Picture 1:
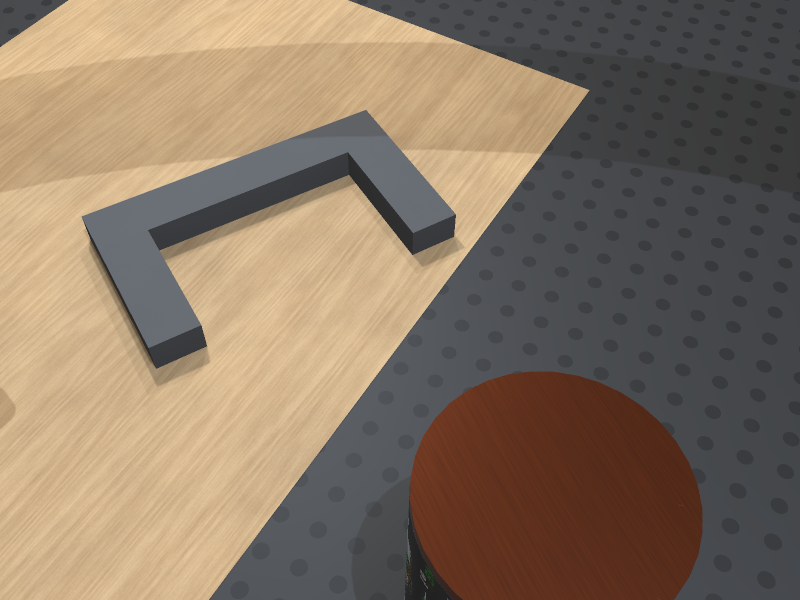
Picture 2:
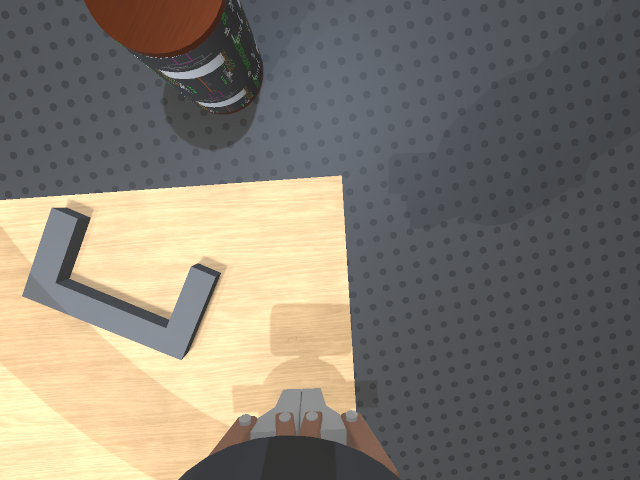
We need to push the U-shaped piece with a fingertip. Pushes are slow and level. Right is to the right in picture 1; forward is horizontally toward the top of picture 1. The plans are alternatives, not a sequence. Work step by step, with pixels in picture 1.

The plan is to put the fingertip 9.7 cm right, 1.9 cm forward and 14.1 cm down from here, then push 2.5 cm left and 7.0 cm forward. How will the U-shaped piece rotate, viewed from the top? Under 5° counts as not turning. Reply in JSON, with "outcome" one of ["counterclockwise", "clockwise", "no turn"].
Center of mass: [260, 211]
Path: [206, 427] to [170, 288]
Looking along the push, its line passes 4.9 cm left of the center of mass.
Pushing on the left turns it clockwise.
Answer: {"outcome": "clockwise"}

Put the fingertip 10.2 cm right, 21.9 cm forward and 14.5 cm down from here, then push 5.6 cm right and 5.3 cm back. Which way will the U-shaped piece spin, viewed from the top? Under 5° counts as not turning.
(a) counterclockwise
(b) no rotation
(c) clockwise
Center of mass: [260, 211]
Path: [267, 104] to [369, 174]
Looking along the push, its line passes 5.5 cm left of the center of mass.
Pushing on the left turns it clockwise.
Answer: c

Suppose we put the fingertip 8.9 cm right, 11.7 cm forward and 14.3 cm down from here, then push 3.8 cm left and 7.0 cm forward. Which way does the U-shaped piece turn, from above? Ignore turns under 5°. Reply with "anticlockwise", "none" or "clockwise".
Center of mass: [260, 211]
Path: [218, 244] to [160, 141]
Looking along the push, its line passes 2.6 cm left of the center of mass.
Pushing on the left turns it clockwise.
Answer: clockwise

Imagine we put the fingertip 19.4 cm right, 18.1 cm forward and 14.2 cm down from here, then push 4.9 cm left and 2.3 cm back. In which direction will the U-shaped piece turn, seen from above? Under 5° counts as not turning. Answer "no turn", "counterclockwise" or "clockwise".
Center of mass: [260, 211]
Path: [442, 150] to [343, 181]
Looking along the push, its line passes 0.1 cm right of the center of mass.
That leaves almost no lever to turn it.
Answer: no turn
